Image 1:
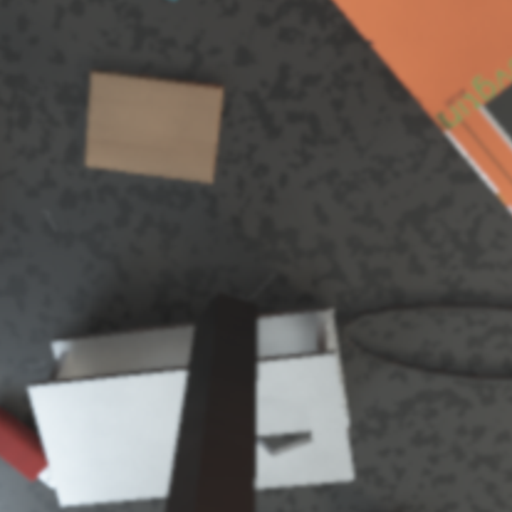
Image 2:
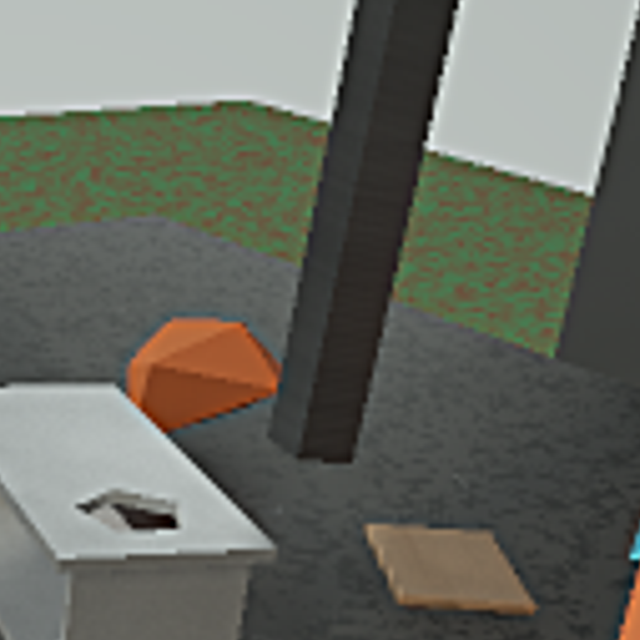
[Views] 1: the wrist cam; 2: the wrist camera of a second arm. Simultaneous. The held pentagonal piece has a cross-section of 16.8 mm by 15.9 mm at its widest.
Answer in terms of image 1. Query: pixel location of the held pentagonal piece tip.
(229, 323)
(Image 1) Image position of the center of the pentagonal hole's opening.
(279, 425)
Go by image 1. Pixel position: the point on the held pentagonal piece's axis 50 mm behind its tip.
(220, 439)
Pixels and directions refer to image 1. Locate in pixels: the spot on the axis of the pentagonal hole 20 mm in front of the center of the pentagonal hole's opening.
(277, 472)
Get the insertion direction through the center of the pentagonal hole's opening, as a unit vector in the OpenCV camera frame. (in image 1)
[0.09, -0.33, 0.94]
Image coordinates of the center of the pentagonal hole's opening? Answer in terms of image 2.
(133, 511)
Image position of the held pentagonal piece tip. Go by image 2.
(314, 446)
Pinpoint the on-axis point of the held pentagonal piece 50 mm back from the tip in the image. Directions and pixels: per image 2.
(374, 173)
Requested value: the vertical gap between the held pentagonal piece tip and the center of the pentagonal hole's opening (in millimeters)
9 mm
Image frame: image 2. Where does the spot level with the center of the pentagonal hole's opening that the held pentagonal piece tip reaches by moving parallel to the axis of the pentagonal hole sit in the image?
(306, 489)
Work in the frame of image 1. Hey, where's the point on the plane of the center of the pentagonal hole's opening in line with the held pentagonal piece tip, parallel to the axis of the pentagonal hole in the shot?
(232, 307)
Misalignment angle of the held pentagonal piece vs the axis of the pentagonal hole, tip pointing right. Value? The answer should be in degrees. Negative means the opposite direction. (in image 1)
-2
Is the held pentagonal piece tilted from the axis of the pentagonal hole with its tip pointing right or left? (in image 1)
Left
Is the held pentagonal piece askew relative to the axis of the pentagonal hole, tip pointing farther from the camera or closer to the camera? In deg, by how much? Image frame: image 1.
Farther, 1°
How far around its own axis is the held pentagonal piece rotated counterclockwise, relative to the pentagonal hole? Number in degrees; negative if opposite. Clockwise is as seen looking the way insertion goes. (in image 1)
-10
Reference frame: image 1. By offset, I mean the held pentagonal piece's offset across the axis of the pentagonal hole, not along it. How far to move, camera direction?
34 mm away from the camera.
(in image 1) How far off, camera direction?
34 mm too close to the camera.
